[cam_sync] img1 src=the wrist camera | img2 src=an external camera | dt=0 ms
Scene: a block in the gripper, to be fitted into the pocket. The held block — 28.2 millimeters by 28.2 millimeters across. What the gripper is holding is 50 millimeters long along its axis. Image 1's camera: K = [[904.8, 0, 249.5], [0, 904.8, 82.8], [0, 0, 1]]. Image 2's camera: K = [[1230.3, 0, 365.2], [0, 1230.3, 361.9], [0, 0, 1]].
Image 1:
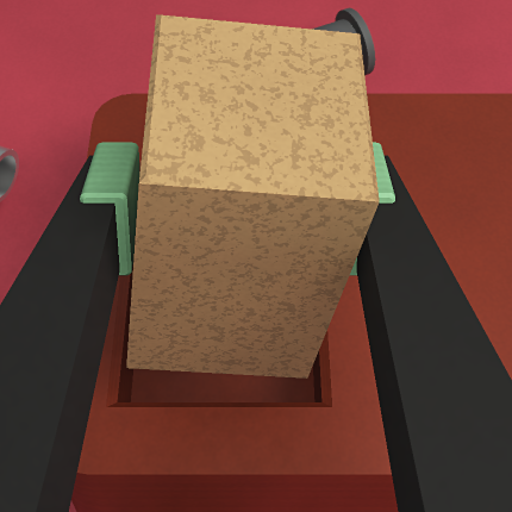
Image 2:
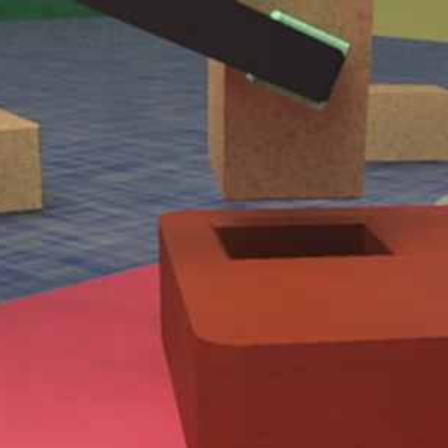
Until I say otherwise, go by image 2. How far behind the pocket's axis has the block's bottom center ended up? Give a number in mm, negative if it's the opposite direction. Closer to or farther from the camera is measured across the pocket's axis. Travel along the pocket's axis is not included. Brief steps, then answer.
Image 2: bottom at [282, 179], pocket at [303, 235]
Image 1: bottom at [219, 294], pocket at [221, 305]
Let g be the gap along the axis, d the offset away from image 2's camera, and s the offset to the right in image 2
s ≈ -4.6 mm
In image 2 it looks 11.8 mm out along the axis: 0.97 g + 0.23 d = 11.8
In image 1 it looks -0.3 mm across the axis (right is positive): -0.97 d + 0.23 s = -0.3
Solving: g = 12.4 mm, d = -0.8 mm
=> -0.8
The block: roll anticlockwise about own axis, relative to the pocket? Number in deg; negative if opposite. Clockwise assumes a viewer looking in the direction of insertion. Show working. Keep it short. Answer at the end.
Across its bottom, its midline runs from [218, 180] to [344, 178]
Matched to the pocket, that would run from [218, 180] to [344, 178]
So it's rolled about 0°
=> 0
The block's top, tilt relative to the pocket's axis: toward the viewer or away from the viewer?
toward
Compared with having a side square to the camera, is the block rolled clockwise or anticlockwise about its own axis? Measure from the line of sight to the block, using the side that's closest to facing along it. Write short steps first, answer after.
Across its bottom, its midline runs from [218, 180] to [344, 178]
Square to the camera, that would run from [218, 176] to [345, 181]
So it's rolled about 10° anticlockwise
=> anticlockwise
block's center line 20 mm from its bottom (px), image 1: [233, 227]
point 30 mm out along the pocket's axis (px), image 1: [217, 209]
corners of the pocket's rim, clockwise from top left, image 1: [134, 224], [312, 224], [322, 398], [116, 398]
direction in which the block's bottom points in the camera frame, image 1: [-0.13, 0.67, 0.73]
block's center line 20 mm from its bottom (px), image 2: [285, 85]
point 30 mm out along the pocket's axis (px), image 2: [305, 94]
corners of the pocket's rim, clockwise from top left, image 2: [214, 219], [364, 216], [401, 253], [233, 257]
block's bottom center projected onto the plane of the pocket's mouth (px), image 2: [282, 236]
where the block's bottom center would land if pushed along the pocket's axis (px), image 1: [221, 329]
